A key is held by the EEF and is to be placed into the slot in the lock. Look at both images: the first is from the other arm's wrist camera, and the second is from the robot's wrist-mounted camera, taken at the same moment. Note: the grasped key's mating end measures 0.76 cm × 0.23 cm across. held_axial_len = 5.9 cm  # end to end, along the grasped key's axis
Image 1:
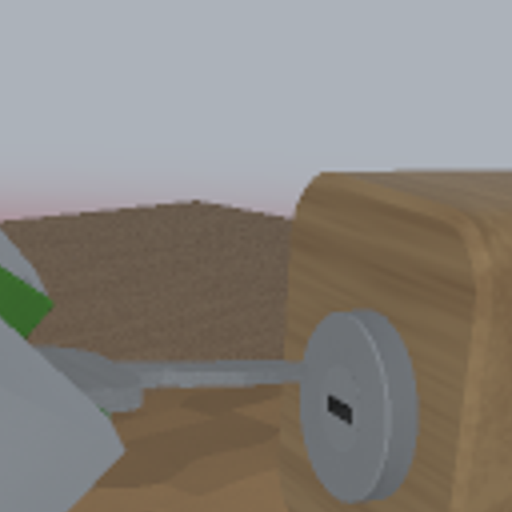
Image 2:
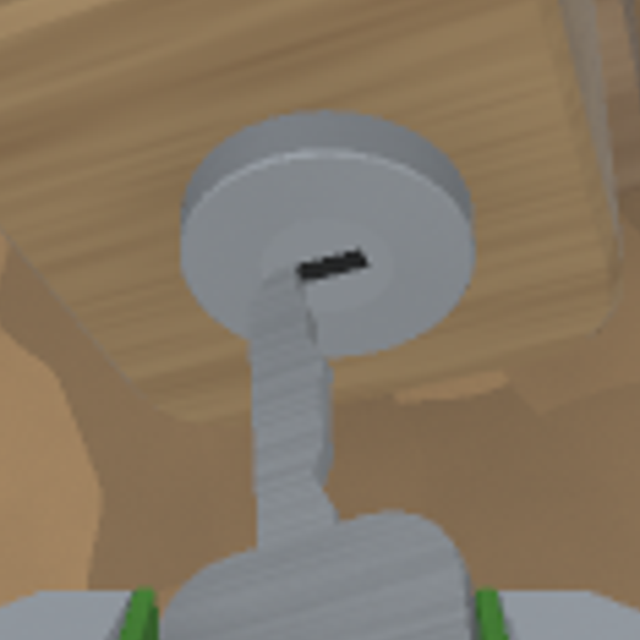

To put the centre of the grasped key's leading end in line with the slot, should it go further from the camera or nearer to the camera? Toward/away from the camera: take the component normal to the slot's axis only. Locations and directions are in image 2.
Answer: further
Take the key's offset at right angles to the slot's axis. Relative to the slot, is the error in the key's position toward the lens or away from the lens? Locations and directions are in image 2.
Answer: Toward the lens
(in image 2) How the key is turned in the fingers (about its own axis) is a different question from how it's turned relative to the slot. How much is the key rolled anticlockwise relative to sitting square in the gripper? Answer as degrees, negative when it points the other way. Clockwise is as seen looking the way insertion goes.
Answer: 22
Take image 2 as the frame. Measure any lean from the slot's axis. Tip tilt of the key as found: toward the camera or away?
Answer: As found, the tip is tilted 6° away from the camera.
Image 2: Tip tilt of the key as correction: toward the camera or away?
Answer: As correction, the tip should be tilted 6° toward the camera.
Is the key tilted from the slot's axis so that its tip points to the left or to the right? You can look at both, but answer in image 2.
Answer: left
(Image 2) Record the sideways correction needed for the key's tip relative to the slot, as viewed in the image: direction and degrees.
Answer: Right, 4°
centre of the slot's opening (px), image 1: [339, 409]
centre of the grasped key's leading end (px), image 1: [305, 372]
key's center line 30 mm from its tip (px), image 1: [132, 376]
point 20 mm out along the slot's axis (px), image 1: [224, 420]
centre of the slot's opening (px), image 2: [327, 267]
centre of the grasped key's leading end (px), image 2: [287, 276]
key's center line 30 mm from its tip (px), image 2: [303, 526]
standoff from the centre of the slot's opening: 5.6 mm
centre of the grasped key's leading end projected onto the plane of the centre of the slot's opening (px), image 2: [288, 232]
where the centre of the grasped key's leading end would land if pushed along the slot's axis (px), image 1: [337, 369]
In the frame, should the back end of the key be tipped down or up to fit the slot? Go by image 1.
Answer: down
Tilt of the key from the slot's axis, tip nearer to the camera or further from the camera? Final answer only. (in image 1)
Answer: further
